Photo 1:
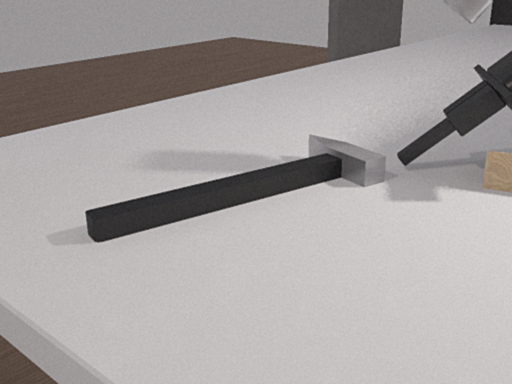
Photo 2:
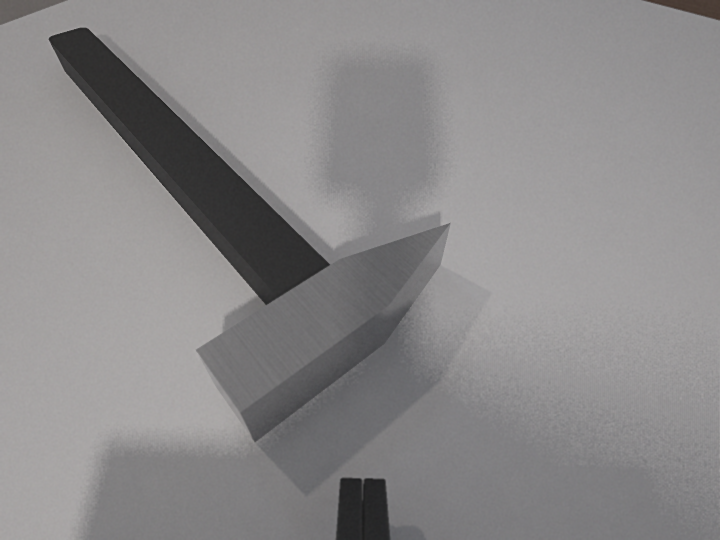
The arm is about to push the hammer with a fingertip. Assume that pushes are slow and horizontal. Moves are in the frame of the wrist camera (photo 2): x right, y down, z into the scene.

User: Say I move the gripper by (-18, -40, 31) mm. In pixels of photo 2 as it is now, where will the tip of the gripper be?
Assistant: (305, 322)

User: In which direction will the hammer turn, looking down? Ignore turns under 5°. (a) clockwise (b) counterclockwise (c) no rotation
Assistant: c

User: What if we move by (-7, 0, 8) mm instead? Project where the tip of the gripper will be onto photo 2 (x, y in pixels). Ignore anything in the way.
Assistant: (336, 481)
